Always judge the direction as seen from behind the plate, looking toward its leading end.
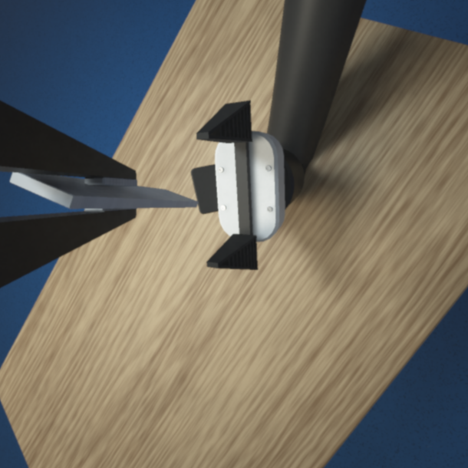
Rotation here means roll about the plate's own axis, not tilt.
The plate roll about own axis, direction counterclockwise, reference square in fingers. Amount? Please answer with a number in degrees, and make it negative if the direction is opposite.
-18.8

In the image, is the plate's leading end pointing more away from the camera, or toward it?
away

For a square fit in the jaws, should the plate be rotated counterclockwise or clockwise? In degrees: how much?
counterclockwise, 18.8°
